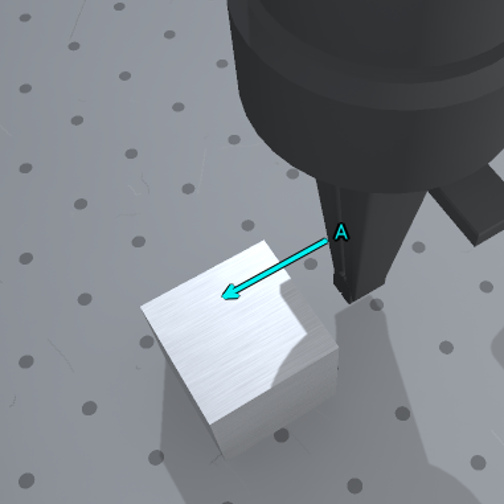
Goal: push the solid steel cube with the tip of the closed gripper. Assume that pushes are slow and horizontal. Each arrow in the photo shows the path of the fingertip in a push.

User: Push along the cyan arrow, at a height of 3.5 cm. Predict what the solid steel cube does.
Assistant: It slides, and turns counterclockwise by about 30° (seen from above).
